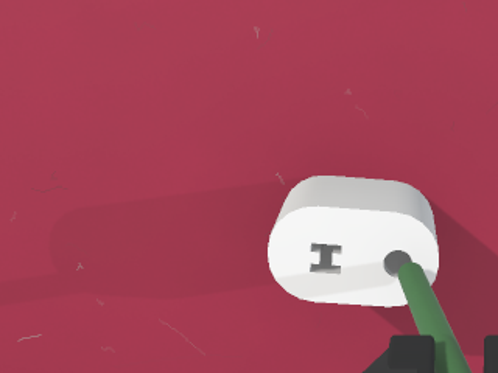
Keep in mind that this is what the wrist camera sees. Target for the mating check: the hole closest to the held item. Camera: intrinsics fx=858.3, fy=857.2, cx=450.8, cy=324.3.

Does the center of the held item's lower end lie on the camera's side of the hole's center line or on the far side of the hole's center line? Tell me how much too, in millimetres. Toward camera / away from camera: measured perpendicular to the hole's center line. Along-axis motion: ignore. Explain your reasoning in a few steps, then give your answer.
Tip at (410, 273), hole at (397, 263)
Gap along the axis ≈ 2.3 mm
Pushed straight in, it lands at (410, 269)
Its miss has a component of 6.3 px away from the camera
Scale that way ≈ 4.19 px/mm
Offset = 6.3 / 4.19 = 1.5 mm
=> Far side, 1.5 mm
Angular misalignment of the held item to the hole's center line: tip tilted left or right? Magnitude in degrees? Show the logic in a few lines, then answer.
Tip at (410, 273)
30 mm back along its center line: (433, 326)
If it were straight, that would be at (413, 327)
The difference has a component of 19.8 px right
At about 5.23 px/mm, that's 19.8 / 5.23 = 3.8 mm
Its back end leans asin(3.8 / 30) = 7° that way, so its tip points left
=> Left, 7 degrees
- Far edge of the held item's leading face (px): (410, 282)
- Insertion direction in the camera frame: [-0.06, -0.40, 0.91]
